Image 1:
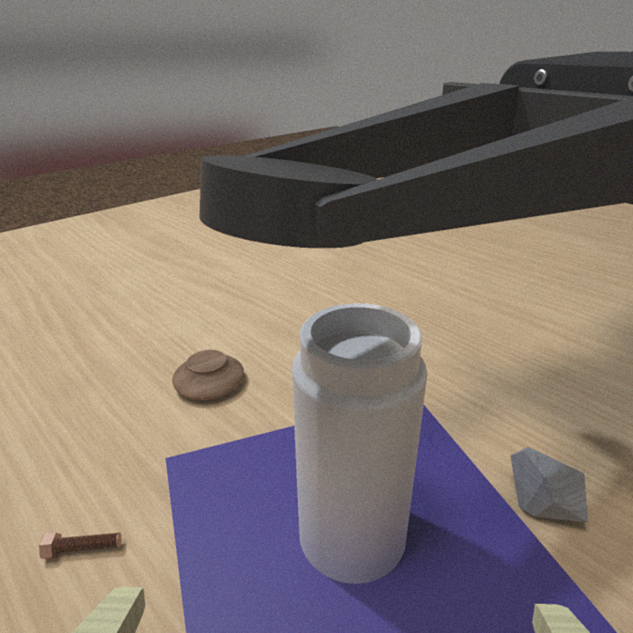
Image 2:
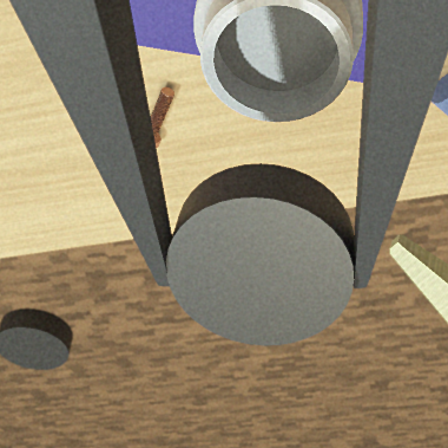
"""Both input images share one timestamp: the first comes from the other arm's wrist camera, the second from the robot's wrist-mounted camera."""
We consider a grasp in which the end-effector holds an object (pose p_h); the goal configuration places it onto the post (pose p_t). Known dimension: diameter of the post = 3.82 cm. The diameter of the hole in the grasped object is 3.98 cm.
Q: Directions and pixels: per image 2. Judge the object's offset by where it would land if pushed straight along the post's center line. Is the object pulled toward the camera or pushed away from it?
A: pushed
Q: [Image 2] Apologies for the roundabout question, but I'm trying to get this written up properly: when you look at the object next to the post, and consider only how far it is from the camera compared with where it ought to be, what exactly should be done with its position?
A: Move it closer to the camera
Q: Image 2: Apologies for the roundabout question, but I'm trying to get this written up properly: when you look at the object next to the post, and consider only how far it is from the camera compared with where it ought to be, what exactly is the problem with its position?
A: It's too far from the camera
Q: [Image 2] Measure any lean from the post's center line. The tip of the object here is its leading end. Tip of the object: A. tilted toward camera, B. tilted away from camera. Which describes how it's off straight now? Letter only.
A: B
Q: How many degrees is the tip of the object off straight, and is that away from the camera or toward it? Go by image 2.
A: 10°, away from the camera
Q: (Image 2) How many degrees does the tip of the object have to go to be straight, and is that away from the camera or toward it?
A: 10°, toward the camera
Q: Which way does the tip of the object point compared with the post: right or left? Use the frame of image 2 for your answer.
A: Right
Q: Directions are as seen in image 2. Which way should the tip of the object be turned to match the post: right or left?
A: Left
